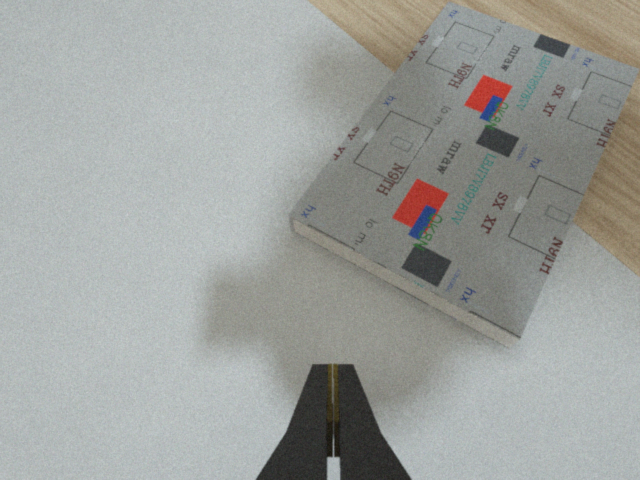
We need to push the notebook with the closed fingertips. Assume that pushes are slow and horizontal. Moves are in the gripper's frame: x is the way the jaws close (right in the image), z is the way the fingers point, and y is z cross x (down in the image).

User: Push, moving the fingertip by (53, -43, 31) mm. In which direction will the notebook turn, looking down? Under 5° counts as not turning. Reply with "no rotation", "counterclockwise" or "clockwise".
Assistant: counterclockwise

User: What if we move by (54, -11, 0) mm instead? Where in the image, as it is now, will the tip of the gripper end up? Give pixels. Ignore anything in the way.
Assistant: (513, 344)

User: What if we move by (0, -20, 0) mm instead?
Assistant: (332, 313)
